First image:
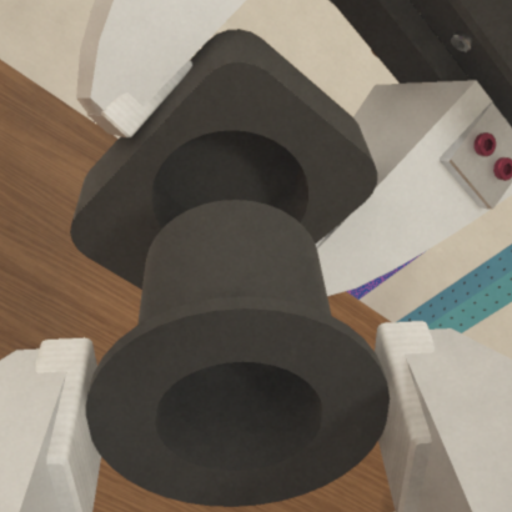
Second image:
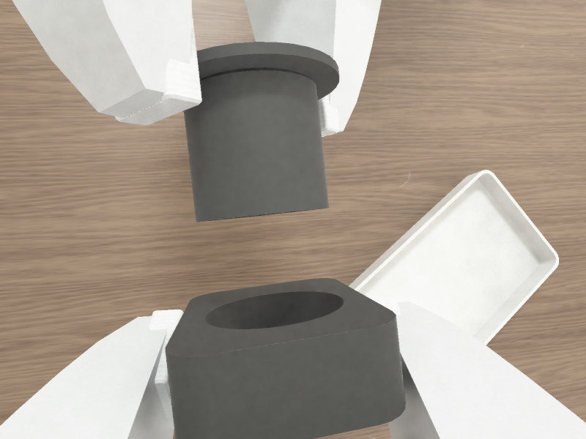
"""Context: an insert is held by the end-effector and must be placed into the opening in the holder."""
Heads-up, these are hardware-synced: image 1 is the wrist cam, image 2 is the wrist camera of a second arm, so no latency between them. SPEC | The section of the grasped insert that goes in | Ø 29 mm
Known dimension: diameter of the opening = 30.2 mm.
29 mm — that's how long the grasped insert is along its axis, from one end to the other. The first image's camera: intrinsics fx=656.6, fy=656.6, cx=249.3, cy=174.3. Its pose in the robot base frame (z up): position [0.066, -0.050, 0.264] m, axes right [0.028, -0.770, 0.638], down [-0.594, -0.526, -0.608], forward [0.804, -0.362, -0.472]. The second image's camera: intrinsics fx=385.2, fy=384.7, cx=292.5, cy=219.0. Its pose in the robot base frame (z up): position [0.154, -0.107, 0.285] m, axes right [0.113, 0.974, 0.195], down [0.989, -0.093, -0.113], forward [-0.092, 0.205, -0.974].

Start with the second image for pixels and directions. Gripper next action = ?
It's lined up and straight, so slide it straight in.
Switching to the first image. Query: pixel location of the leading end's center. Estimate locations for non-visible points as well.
(233, 271)
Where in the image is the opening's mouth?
(230, 199)
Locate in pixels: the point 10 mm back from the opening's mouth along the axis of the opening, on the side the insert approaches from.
(232, 231)
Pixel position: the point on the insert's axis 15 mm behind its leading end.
(236, 338)
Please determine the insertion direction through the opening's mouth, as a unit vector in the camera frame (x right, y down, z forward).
[-0.05, -0.54, 0.84]
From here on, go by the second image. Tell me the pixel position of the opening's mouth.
(275, 307)
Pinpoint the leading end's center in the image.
(263, 215)
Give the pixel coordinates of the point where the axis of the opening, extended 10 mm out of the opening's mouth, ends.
(269, 262)
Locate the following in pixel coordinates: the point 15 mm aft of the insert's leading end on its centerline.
(256, 146)
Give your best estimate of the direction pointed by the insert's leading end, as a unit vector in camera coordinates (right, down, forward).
[0.11, 0.99, 0.01]
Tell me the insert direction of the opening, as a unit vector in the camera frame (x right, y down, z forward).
[0.11, 0.99, 0.01]
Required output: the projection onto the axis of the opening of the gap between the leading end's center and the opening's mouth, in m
0.0204
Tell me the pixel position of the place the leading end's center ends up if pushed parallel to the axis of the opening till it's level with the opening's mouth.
(273, 306)
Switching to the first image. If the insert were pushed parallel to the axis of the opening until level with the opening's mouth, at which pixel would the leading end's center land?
(229, 201)
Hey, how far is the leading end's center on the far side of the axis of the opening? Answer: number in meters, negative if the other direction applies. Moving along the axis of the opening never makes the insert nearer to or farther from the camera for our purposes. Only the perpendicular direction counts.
+0.0005
